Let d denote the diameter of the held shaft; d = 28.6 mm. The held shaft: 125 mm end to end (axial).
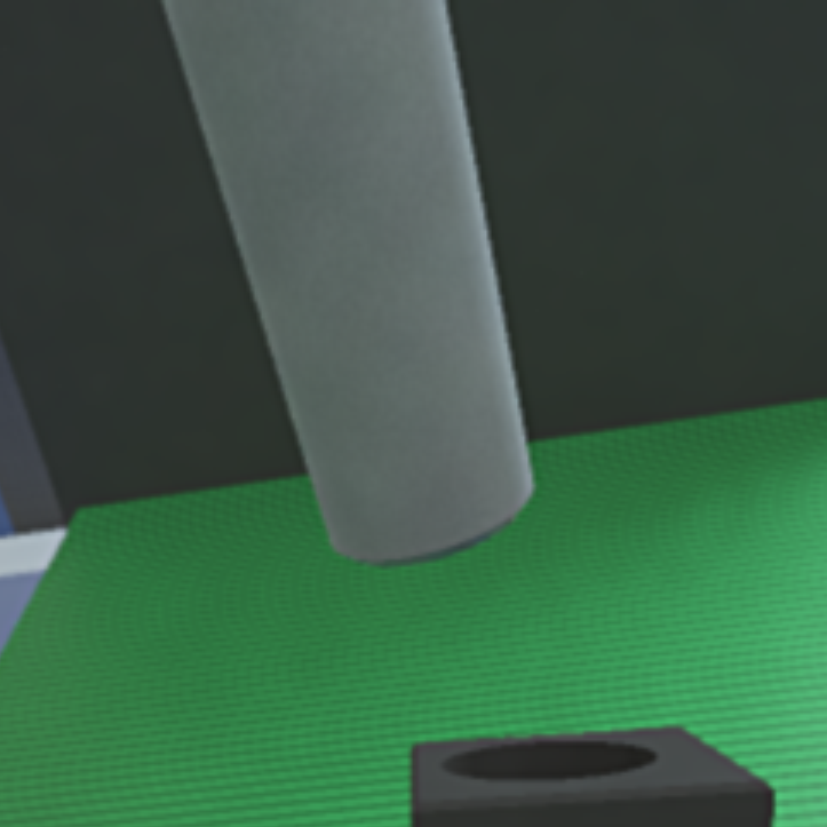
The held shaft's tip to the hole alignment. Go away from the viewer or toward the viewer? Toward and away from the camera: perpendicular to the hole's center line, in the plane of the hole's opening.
toward
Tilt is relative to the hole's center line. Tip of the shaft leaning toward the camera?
No
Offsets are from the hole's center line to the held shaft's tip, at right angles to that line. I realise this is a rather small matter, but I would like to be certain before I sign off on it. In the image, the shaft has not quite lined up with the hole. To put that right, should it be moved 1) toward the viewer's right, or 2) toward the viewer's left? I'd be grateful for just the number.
1
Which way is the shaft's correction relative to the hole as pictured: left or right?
Right
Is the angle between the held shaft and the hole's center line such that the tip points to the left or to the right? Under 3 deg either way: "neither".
right
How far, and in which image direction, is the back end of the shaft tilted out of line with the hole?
10° to the left
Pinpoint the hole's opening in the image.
[547, 759]
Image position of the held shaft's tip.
[433, 524]
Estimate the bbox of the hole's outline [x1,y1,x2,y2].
[441, 740, 657, 781]
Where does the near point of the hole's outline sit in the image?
[553, 780]
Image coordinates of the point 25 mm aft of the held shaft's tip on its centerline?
[386, 332]
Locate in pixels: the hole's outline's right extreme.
[656, 753]
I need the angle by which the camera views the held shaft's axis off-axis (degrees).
69
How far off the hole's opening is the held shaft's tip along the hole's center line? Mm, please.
31.8 mm
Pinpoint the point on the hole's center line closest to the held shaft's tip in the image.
[542, 514]
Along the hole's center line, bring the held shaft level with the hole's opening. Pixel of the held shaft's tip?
[444, 752]
